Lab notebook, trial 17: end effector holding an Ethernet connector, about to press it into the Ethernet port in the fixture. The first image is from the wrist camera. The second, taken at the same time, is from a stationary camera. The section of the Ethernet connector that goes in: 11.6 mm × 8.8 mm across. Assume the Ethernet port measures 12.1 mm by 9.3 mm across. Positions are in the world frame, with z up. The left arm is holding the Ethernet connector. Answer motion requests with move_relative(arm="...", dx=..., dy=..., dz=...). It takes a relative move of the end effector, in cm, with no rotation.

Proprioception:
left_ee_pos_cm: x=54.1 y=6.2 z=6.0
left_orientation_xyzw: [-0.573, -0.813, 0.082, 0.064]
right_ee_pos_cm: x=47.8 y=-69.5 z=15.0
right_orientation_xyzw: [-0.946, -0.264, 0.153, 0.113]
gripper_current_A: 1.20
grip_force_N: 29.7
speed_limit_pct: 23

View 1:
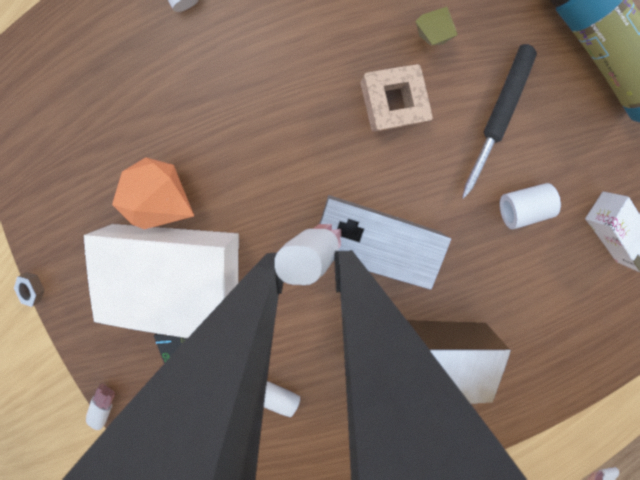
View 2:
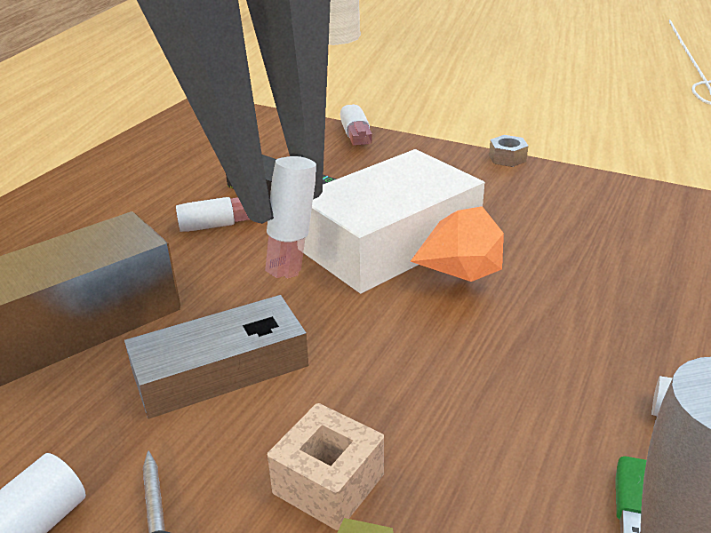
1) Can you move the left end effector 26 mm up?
move_relative(arm="left", dx=0.0, dy=0.0, dz=2.6)
